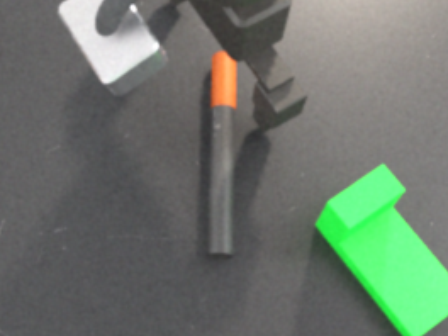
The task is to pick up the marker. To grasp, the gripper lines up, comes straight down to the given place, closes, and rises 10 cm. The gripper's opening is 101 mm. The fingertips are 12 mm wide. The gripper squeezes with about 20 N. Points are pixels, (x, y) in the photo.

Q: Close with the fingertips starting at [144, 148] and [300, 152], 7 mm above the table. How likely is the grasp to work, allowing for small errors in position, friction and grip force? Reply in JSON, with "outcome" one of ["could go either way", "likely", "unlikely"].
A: {"outcome": "likely"}
